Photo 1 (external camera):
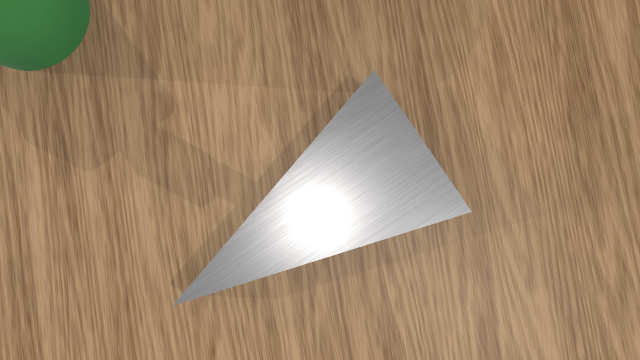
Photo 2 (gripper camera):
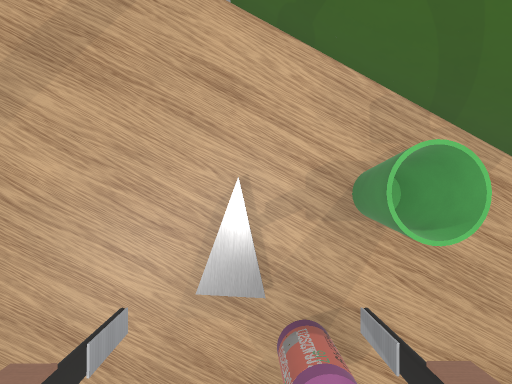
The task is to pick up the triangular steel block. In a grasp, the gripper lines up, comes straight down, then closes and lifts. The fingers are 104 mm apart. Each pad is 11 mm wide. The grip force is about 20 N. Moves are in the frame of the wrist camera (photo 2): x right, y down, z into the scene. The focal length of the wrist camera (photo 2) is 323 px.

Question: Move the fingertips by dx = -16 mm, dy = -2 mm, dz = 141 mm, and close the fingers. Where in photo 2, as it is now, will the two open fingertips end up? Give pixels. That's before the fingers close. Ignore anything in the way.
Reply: (172, 254) and (290, 254)

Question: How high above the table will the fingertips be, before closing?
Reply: 31 mm

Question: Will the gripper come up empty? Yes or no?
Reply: Yes

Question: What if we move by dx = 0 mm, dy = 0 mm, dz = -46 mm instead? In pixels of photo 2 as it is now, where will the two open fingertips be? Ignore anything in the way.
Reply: (68, 380) and (407, 377)

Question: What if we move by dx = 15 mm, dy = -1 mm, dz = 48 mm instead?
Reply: (185, 287) and (359, 287)
